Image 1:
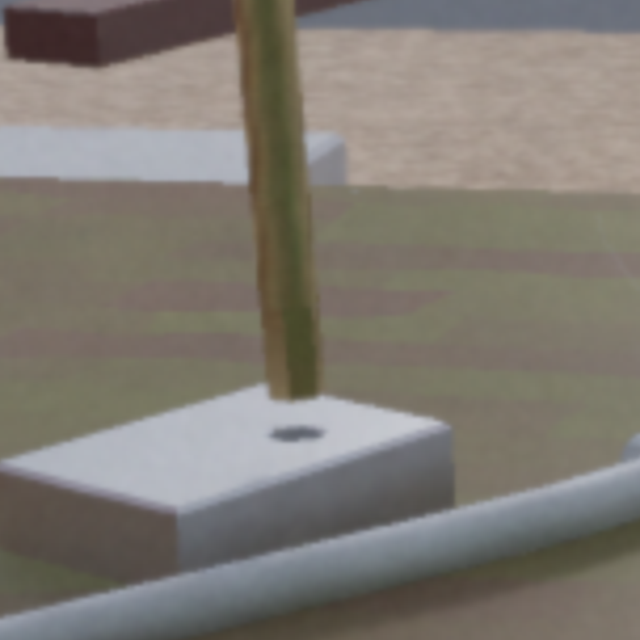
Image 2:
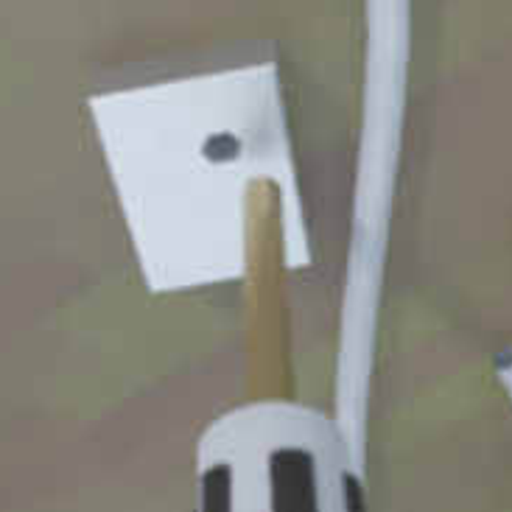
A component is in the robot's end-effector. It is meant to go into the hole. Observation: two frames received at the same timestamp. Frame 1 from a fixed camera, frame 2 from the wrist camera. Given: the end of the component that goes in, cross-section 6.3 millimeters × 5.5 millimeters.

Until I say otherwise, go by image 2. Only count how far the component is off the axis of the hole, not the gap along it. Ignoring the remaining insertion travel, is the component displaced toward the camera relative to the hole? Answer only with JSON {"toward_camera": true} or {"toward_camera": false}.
{"toward_camera": false}
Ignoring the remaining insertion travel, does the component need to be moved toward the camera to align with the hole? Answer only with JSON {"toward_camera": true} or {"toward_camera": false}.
{"toward_camera": true}
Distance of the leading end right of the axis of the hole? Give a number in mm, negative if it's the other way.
+6
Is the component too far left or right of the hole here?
right
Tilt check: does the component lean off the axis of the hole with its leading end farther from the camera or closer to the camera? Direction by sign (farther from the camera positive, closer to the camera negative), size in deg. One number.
-1
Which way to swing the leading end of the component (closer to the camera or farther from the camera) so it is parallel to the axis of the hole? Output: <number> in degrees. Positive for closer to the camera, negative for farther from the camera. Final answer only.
-1
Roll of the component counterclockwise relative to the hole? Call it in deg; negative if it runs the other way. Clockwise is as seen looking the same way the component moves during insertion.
+2
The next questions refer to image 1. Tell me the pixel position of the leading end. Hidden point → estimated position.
(297, 397)
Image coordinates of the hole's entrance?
(296, 433)
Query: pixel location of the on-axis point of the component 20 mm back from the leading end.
(281, 209)
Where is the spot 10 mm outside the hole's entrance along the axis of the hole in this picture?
(291, 341)
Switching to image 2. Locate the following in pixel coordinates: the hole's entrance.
(221, 149)
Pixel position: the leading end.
(261, 188)
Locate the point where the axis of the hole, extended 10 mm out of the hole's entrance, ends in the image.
(224, 187)
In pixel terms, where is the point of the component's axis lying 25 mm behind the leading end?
(266, 300)
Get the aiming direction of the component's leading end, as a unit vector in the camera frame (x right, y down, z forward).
[-0.10, -0.72, 0.69]
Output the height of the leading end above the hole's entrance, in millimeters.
6
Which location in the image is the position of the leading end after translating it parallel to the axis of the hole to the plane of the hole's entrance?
(259, 166)
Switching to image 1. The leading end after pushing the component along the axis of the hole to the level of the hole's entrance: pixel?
(299, 450)
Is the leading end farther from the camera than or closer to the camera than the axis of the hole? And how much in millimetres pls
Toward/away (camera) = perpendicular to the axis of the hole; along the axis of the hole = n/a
7 mm closer
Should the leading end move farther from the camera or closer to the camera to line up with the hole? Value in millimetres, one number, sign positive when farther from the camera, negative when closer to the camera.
+7
